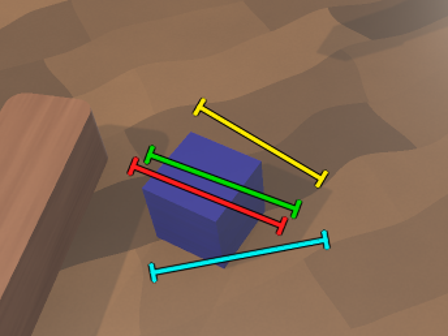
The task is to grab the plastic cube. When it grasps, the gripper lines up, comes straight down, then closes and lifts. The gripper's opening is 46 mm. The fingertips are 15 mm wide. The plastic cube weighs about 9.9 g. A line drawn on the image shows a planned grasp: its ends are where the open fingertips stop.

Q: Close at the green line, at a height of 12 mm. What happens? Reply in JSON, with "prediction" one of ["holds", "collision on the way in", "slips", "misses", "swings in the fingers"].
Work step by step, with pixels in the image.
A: Open fingertips: (149, 154) and (296, 209)
Way in: clear.
The fingers overlap it by 10 mm from their tips.
Width at the pads: 22 mm
Once gripped, the pads press on it head-on.
Weight: about 9.9 g
Center of mass: (207, 200), 7 mm horizontally from the middle of where it's gripped
The pads can hold that.
Answer: {"prediction": "holds"}
